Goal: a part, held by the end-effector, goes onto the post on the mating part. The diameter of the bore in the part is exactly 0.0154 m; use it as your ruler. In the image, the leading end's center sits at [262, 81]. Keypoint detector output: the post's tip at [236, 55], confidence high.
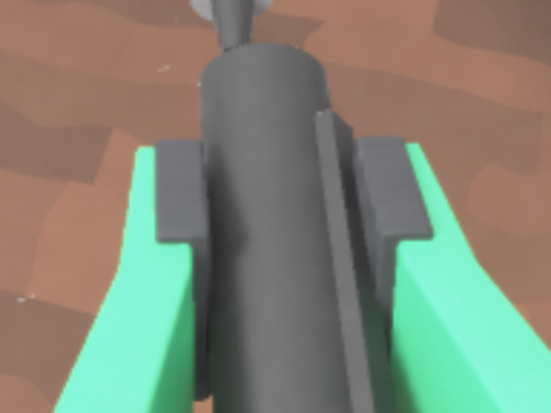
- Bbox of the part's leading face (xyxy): [199, 41, 326, 118]
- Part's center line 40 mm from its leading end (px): [289, 376]
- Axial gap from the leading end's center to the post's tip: 5.0 mm
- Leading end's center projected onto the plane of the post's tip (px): [259, 51]
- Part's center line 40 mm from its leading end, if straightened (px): [292, 378]
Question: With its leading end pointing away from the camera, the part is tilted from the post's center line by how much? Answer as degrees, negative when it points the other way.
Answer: 1
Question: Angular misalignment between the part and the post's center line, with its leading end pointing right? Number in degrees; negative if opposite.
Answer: 0
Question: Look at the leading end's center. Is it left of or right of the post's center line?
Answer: Right
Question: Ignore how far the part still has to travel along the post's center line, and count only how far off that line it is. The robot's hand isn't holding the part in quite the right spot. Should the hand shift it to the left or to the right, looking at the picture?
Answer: It should shift it to the left.
